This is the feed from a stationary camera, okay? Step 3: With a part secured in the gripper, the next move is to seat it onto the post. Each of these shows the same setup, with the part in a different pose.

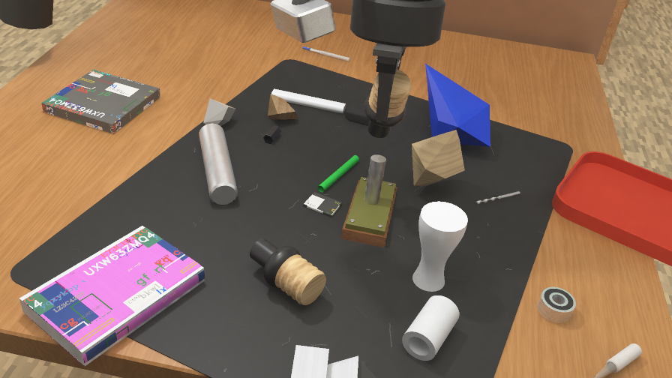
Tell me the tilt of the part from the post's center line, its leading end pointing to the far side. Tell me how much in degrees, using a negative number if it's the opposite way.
+24
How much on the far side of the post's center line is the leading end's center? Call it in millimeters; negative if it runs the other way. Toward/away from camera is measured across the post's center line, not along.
+1.5
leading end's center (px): (378, 129)
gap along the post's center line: 30.8 mm

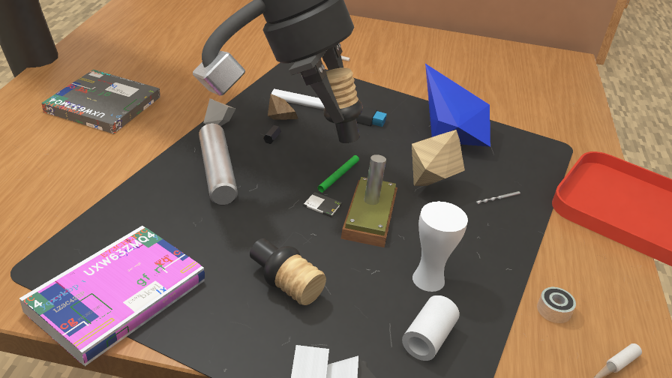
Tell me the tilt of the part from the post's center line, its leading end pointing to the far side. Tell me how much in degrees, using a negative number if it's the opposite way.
-2
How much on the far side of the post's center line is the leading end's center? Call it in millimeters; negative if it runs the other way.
+14.3
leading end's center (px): (349, 138)
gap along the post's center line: 9.9 mm

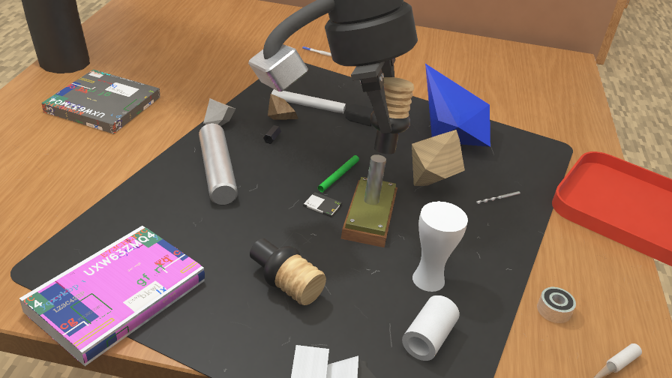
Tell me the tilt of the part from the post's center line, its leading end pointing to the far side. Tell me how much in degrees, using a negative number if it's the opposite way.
-6
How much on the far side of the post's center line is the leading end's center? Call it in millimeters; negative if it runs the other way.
-0.6
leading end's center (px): (384, 149)
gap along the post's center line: 11.0 mm

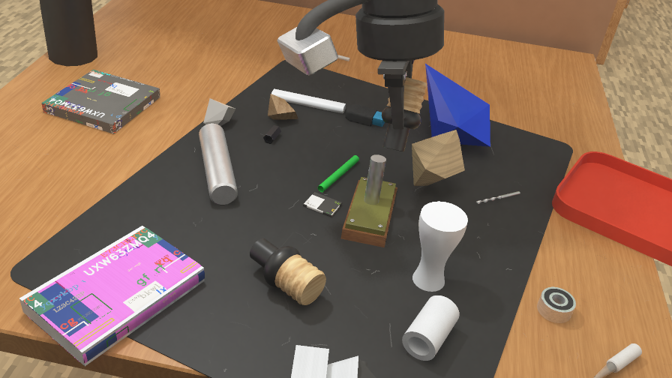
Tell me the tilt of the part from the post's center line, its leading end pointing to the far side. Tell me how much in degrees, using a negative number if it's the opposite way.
-25
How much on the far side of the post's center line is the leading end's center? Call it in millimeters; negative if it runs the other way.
-1.6
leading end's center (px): (393, 149)
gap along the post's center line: 13.9 mm

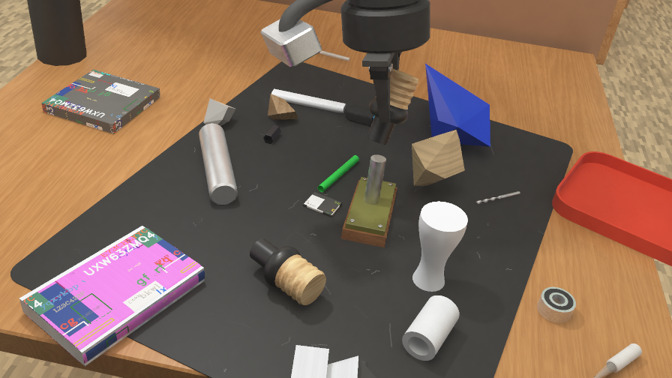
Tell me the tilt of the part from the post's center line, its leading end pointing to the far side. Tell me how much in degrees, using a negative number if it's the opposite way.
-15
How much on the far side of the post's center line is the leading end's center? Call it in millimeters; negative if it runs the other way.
+0.6
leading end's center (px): (376, 140)
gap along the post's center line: 19.4 mm

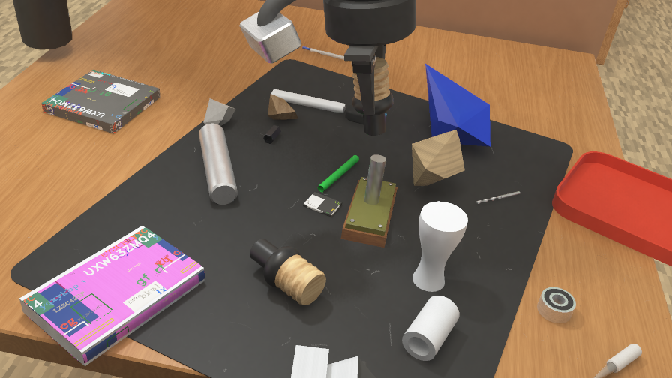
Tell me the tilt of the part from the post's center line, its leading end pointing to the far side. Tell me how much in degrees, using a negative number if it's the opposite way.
+3
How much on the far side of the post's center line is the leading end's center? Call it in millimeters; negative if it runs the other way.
+0.6
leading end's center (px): (375, 130)
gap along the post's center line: 29.6 mm

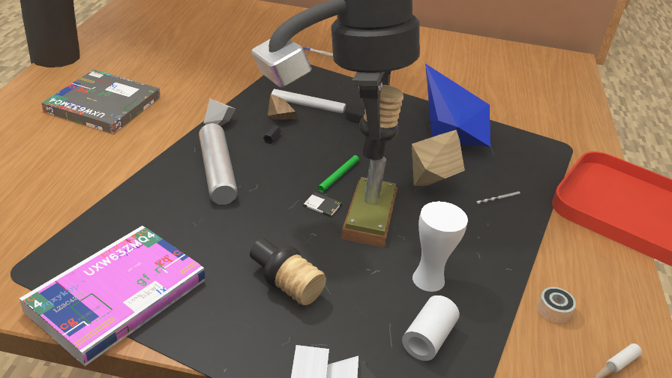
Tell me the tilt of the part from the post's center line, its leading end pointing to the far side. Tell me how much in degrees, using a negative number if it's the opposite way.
0
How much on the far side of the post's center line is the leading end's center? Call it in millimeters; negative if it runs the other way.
+5.0
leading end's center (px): (372, 154)
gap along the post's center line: 0.7 mm

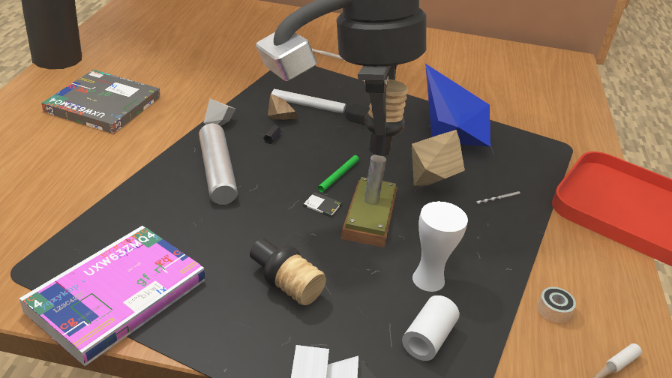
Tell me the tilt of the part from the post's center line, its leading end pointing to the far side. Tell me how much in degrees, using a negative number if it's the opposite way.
0
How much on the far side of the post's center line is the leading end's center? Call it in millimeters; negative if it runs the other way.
0.0
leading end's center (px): (379, 150)
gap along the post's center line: 8.9 mm
